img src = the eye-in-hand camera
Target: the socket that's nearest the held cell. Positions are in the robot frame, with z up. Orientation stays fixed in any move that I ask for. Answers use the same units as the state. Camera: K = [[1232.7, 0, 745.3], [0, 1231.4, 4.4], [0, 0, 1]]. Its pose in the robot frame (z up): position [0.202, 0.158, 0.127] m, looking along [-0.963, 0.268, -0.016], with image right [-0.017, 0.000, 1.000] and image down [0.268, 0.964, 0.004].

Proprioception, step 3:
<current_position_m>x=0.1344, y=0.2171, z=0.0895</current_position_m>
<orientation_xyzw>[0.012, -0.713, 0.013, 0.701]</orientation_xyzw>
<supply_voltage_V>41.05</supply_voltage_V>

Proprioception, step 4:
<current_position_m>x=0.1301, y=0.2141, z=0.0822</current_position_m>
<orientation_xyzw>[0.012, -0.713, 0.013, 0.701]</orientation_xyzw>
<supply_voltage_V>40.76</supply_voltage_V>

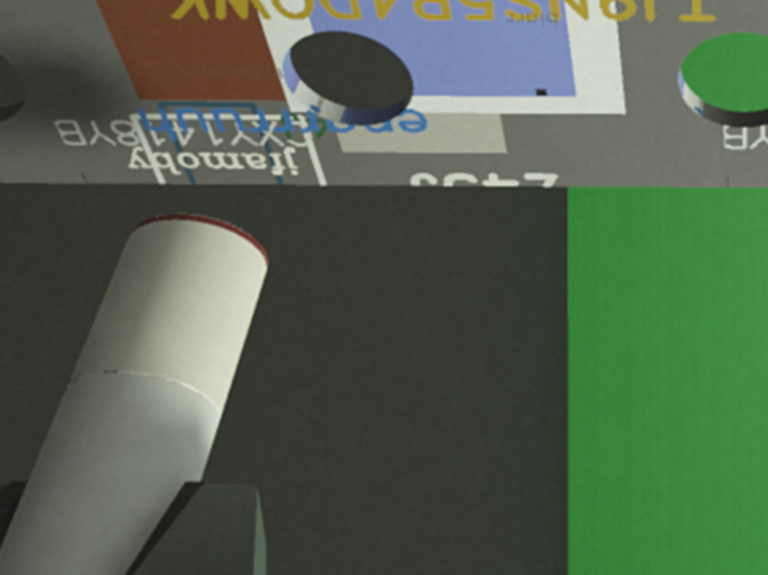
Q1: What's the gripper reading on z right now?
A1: 0.0822
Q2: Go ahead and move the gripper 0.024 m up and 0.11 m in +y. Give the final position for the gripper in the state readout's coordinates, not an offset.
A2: x=0.1301, y=0.3241, z=0.1062
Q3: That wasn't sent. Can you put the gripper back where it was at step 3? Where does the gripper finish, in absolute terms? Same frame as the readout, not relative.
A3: x=0.1344, y=0.2171, z=0.0895
